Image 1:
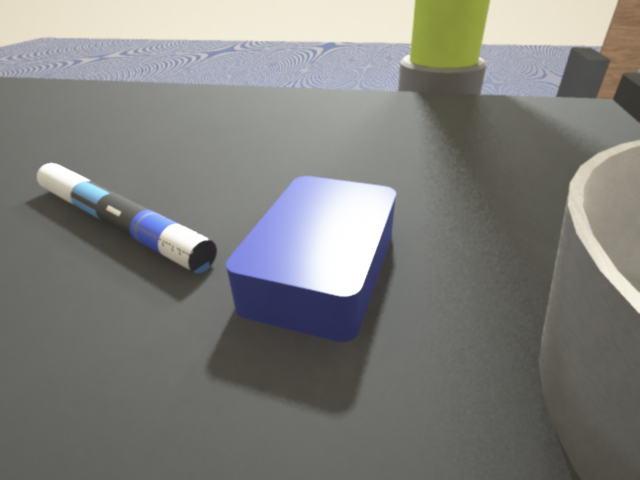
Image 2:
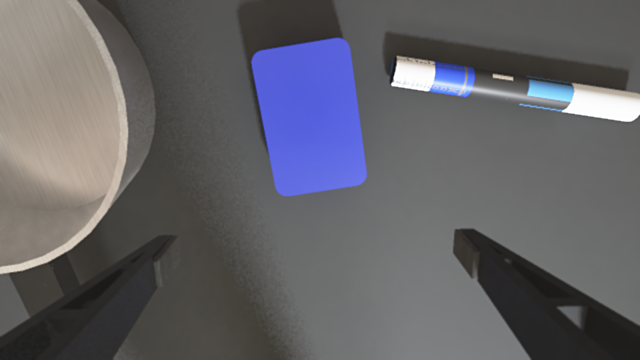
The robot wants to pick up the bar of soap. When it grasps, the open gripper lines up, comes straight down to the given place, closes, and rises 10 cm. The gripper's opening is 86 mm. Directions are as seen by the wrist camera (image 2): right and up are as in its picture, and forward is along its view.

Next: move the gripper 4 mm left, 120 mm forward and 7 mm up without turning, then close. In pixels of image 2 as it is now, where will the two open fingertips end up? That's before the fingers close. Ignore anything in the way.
[239, 203] and [383, 200]

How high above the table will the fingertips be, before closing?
11 mm

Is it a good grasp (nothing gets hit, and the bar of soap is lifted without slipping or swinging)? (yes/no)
no
